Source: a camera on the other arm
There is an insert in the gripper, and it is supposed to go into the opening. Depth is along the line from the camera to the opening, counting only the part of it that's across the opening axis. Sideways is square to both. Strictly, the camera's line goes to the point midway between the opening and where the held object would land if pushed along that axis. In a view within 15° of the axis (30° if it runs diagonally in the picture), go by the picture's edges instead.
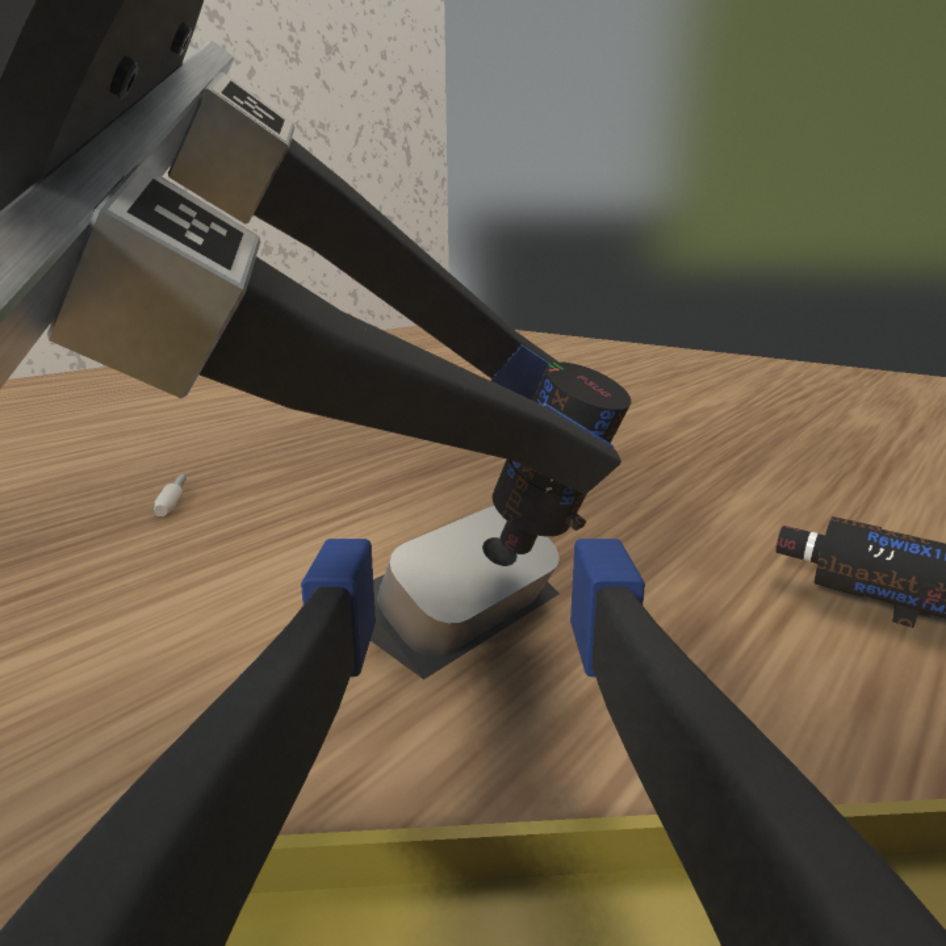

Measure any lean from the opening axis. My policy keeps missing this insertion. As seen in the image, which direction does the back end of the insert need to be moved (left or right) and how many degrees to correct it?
Right, 3 degrees
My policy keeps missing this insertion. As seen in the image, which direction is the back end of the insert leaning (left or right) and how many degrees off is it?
Left, 3 degrees
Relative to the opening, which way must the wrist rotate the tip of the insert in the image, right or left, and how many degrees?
Left, 3 degrees
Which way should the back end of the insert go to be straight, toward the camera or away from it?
Toward the camera, by 5°.
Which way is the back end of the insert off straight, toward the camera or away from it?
Away from the camera, by 5°.
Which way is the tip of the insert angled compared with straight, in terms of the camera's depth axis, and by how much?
Toward the camera, 5°
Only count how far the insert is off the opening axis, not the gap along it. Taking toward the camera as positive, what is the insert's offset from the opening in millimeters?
5.1 mm
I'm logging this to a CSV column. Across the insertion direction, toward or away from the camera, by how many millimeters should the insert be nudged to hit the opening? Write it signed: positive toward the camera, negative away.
-5.1
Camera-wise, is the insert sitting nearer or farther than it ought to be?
nearer
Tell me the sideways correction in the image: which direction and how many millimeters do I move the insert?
Left, 2.9 mm
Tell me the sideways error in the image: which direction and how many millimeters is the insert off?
Right, 2.9 mm
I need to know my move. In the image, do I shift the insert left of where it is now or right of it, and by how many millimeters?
Left of it, 2.9 mm
